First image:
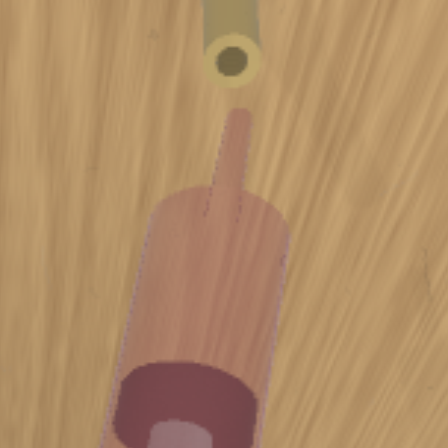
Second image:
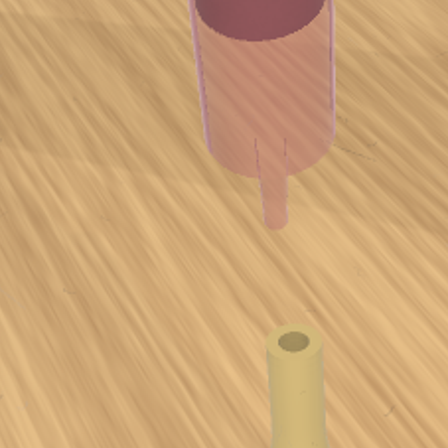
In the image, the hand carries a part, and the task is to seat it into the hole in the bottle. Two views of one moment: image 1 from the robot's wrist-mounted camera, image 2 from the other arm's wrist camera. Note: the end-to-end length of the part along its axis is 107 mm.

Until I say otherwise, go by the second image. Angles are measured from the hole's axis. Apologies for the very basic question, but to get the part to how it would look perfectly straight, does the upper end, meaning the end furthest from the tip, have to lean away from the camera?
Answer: Yes
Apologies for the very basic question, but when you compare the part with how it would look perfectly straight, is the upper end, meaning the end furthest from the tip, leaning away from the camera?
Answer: No
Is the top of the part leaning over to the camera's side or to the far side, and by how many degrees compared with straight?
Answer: To the camera's side, 15 degrees.
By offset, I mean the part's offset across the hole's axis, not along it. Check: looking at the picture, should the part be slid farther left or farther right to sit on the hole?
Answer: Farther right
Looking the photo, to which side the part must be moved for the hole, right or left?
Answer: Right
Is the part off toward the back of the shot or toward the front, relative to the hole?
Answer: Toward the back
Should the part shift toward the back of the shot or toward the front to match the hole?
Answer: Toward the front
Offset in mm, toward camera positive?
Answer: -3.9 mm
